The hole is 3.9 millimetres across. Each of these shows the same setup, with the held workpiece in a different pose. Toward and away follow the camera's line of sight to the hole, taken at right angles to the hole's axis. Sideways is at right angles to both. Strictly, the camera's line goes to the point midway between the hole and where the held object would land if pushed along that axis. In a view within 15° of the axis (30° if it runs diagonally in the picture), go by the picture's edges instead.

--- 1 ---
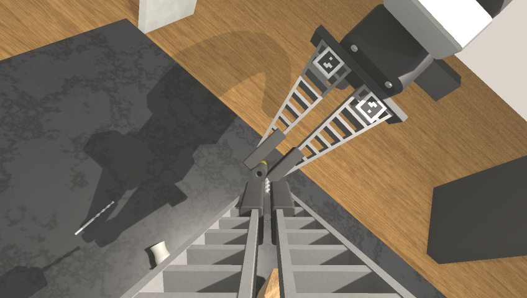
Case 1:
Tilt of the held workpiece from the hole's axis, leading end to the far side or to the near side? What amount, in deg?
far side, 2 deg

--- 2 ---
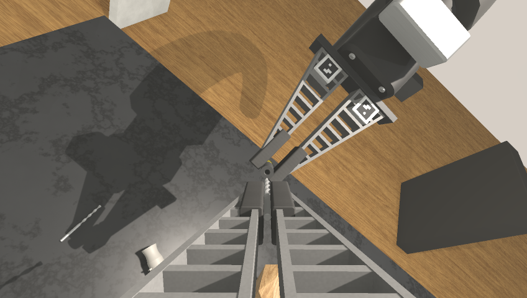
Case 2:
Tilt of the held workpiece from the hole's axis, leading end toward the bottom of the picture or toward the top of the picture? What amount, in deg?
0 deg

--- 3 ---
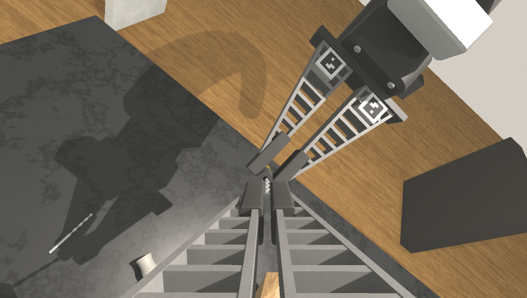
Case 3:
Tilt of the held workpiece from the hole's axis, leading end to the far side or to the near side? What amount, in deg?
0 deg

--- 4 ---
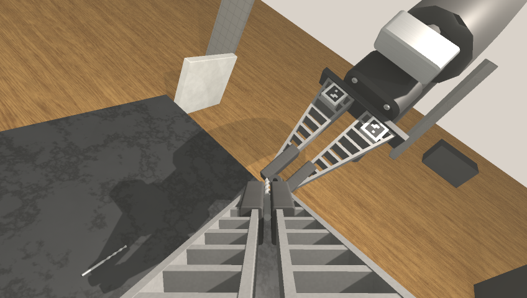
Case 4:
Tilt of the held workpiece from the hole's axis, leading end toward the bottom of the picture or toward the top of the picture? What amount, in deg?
up, 20 deg
